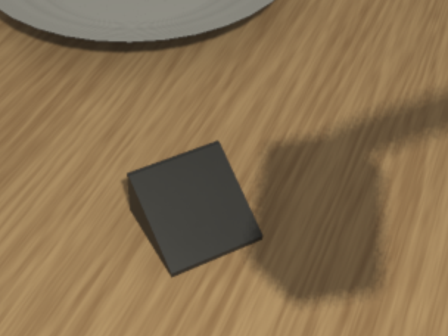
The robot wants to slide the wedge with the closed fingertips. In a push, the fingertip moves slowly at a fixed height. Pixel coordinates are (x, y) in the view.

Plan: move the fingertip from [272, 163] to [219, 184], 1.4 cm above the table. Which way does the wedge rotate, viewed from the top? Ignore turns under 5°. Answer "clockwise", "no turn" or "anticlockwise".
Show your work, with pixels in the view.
In the view, it goes mostly left.
The center of mass is at [189, 203]. Projected to the push's height, it's at [189, 195].
The push's line passes through the center of mass.
Pushing left, through the center of mass, slides it with almost no turn.
Answer: no turn
